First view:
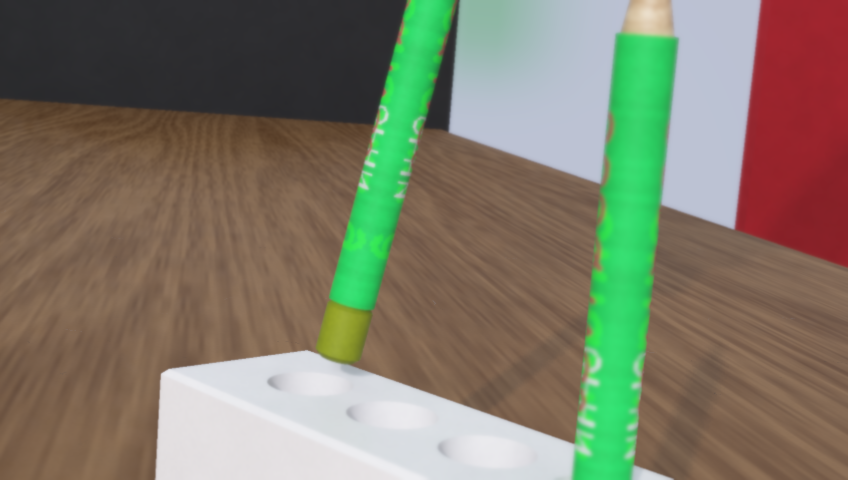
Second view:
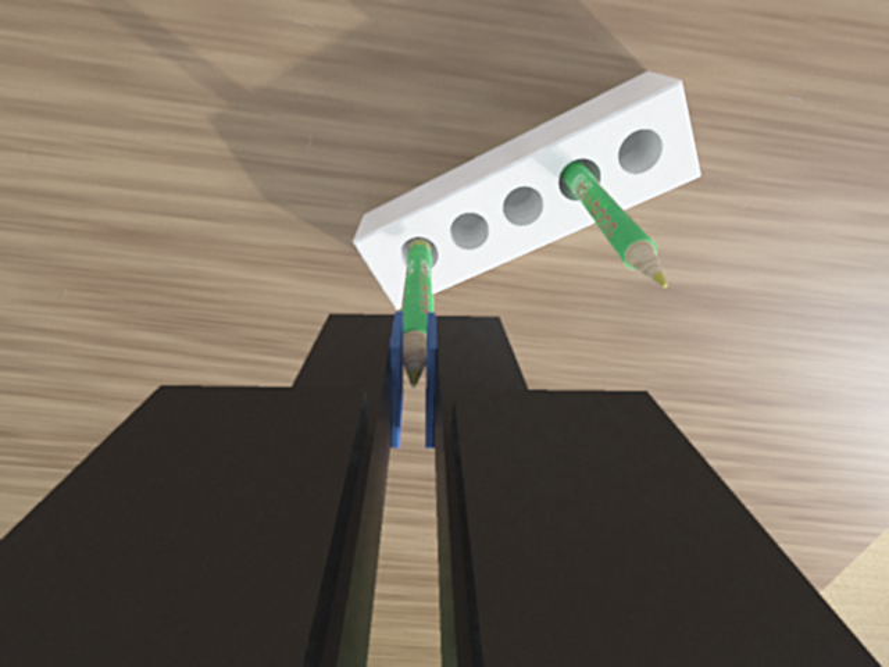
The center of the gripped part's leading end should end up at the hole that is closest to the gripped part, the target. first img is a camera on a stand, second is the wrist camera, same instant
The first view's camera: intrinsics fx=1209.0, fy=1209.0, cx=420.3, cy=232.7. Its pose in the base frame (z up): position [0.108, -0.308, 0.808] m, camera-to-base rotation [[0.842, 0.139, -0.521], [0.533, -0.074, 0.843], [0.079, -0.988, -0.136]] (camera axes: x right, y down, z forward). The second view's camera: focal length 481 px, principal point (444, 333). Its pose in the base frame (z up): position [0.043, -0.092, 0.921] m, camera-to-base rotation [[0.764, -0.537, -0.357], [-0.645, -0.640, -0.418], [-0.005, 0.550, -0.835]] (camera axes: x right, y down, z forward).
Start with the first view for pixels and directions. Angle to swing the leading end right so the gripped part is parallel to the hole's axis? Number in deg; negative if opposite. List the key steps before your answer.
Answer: Leading end at (336, 358)
50 mm back along its center line: (411, 79)
If it were straight, that would be at (357, 69)
The difference has a component of 54.9 px right
At about 5.92 px/mm, that's 54.9 / 5.92 = 9.3 mm
Its back end leans asin(9.3 / 50) = 11° that way, so its leading end points left
=> 11

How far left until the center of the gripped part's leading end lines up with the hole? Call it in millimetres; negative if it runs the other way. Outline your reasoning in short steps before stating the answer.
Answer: Leading end at (336, 358), hole at (310, 383)
Gap along the axis ≈ 4.6 mm
Pushed straight in, it lands at (334, 384)
Its miss has a component of 24.5 px right
Scale that way ≈ 5.75 px/mm
Offset = 24.5 / 5.75 = 4.3 mm
=> 4.3

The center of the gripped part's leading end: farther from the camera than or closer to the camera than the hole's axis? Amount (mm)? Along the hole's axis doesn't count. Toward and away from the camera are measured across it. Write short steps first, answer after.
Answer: The first view: leading end at (336, 358), hole at (310, 383)
The second view: leading end at (419, 249), hole at (419, 255)
Let g be the gap along the axis, d the offset away from the first view's camera, and s the offset to the right in the first view
s ≈ 4.3 mm
In the first view it looks 4.6 mm out along the axis: 0.96 g + 0.26 d = 4.6
In the second view it looks -0.1 mm across the axis (right is positive): -0.99 d + 0.11 s = -0.1
Solving: g = 4.6 mm, d = 0.6 mm
=> Farther, 0.6 mm
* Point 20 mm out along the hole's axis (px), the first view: (318, 270)
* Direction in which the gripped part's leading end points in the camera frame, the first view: [-0.26, 0.96, 0.12]
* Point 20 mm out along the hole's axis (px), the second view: (416, 279)
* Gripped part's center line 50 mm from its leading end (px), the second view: (417, 291)
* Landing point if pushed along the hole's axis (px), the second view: (420, 244)
